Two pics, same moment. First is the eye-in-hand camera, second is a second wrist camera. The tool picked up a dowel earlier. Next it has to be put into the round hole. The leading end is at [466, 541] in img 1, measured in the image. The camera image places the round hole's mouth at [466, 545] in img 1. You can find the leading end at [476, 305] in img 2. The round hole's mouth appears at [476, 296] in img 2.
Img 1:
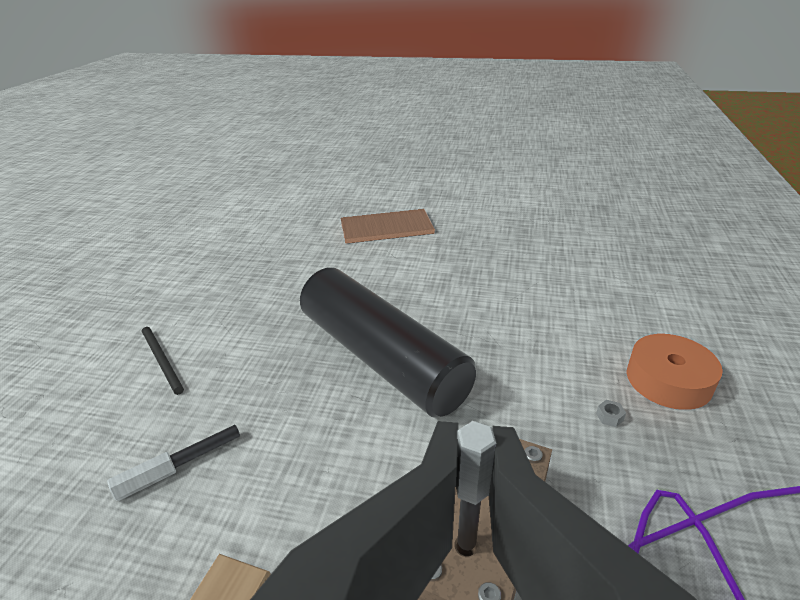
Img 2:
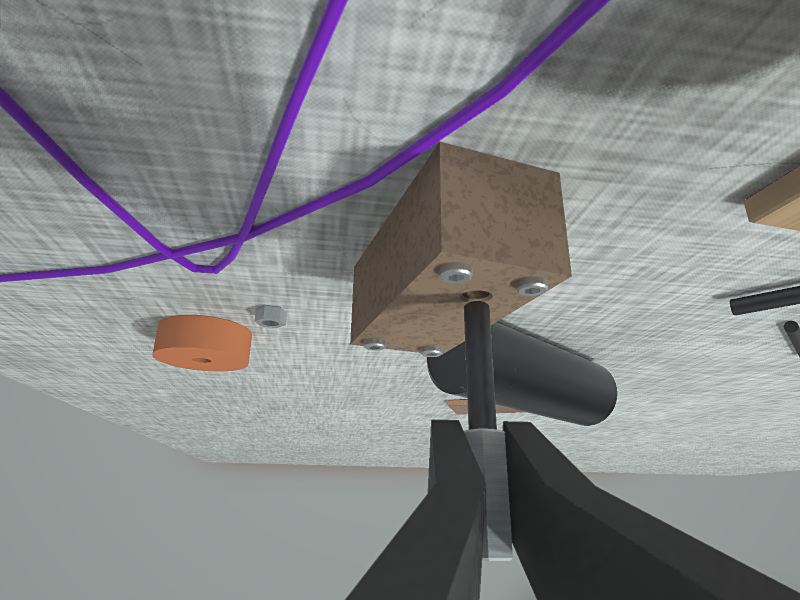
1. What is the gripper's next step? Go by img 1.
Swing the dowel's tail end 2° further from the camera, pivoting on its leading end. Then push it straight in.
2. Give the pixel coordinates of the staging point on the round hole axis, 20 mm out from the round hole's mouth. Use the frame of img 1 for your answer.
[469, 505]
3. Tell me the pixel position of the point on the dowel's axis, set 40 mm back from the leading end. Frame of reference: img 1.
[474, 458]
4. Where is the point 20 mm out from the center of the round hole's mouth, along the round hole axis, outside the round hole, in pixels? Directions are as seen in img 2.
[480, 389]
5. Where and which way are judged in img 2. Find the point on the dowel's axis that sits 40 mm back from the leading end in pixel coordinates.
[486, 506]
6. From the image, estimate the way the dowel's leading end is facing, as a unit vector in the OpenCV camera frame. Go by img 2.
[0.01, -0.91, 0.41]
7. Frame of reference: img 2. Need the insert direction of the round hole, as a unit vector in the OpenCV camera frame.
[0.01, -0.93, 0.37]
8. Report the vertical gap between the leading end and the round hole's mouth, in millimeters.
1.9 mm
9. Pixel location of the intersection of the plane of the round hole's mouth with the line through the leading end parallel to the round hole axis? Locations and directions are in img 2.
[476, 297]
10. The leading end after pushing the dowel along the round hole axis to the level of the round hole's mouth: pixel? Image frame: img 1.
[466, 545]
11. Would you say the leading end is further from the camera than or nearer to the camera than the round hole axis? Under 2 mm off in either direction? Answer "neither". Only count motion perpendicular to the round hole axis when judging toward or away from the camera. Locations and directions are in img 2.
neither
